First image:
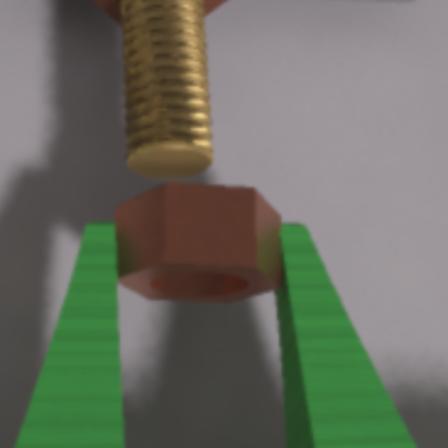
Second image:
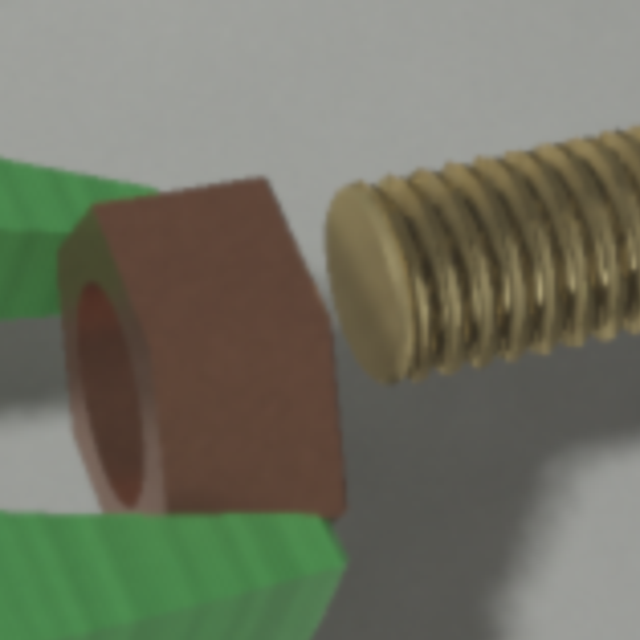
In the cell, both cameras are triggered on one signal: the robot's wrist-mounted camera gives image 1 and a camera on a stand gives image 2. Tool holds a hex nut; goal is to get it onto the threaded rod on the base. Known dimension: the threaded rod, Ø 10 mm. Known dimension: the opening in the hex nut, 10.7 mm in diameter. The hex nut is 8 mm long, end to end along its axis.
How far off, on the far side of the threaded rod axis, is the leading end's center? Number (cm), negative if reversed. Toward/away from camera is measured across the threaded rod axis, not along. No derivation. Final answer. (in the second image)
-0.1
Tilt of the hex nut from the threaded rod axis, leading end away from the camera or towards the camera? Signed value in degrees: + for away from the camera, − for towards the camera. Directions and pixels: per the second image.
-2
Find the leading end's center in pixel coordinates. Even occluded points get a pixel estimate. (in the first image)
(199, 209)
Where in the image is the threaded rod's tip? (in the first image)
(170, 164)
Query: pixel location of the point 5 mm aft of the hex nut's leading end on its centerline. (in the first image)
(199, 253)
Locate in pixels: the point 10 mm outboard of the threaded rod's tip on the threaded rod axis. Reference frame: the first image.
(173, 252)
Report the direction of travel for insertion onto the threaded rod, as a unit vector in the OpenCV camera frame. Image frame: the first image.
[0.00, -0.96, 0.27]
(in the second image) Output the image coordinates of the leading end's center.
(285, 364)
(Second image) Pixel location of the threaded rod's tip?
(360, 286)
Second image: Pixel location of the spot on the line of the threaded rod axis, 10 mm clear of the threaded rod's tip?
(160, 328)
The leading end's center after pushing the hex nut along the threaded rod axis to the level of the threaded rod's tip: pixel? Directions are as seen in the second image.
(384, 343)
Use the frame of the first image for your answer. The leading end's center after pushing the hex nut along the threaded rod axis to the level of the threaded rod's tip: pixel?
(197, 166)
